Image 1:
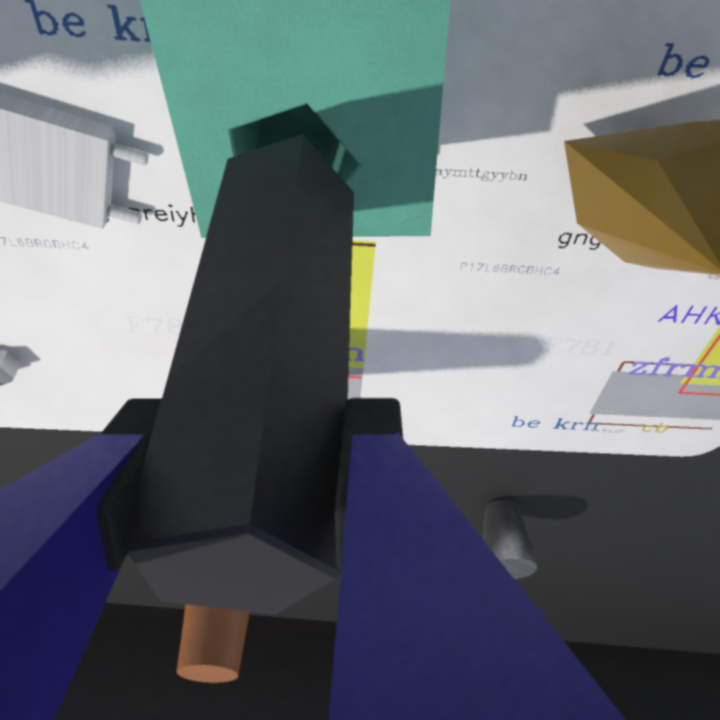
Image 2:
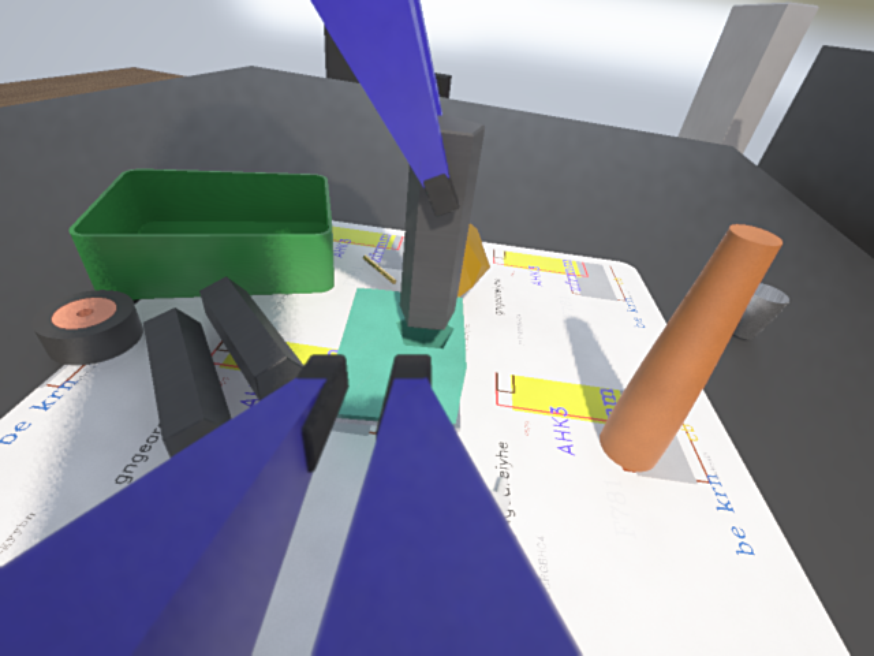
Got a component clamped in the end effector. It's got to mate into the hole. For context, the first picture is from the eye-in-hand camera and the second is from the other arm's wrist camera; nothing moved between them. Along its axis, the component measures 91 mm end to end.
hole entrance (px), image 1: [291, 166]
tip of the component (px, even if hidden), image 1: [288, 191]
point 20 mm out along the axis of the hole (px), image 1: [284, 216]
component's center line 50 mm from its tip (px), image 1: [263, 353]
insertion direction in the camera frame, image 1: [0.01, -0.75, 0.66]
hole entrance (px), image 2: [425, 330]
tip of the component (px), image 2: [426, 314]
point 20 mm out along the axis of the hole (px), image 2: [428, 298]
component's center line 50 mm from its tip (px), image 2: [437, 222]
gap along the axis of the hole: 10.1 mm
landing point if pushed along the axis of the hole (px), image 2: [425, 330]
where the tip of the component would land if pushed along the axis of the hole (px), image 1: [291, 166]
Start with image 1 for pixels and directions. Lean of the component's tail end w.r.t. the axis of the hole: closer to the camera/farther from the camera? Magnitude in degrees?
0 degrees
